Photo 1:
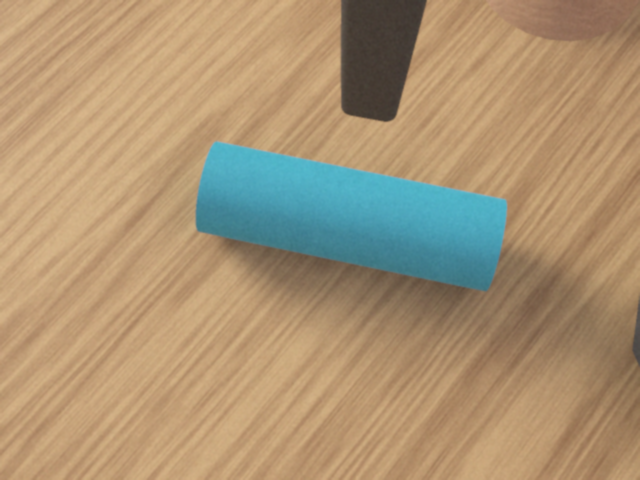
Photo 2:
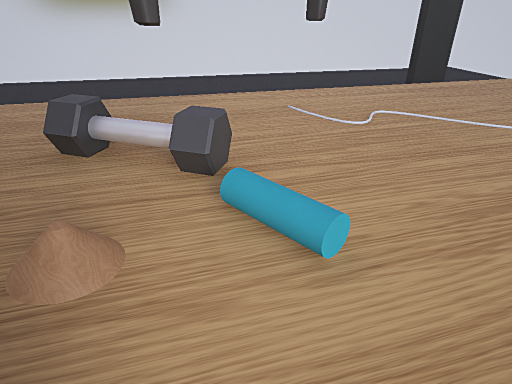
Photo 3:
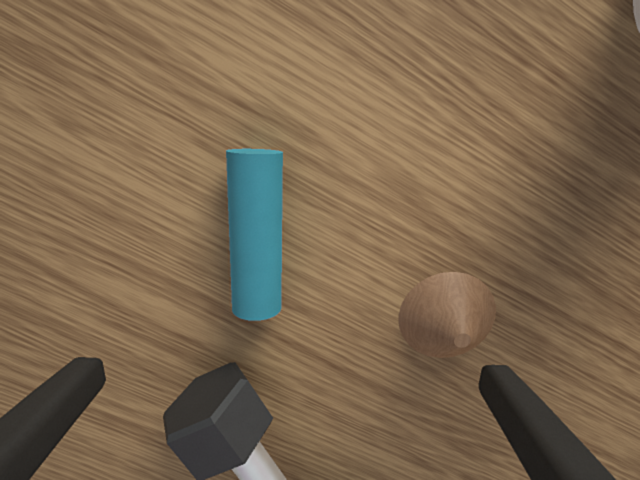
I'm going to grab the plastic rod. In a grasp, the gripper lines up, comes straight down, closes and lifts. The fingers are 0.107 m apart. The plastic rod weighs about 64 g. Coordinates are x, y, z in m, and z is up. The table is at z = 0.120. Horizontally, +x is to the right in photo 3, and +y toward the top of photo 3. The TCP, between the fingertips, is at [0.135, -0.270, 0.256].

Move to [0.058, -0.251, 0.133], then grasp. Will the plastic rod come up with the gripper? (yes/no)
no

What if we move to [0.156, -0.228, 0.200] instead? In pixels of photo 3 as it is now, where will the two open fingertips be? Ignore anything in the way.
[216, 187] and [488, 193]
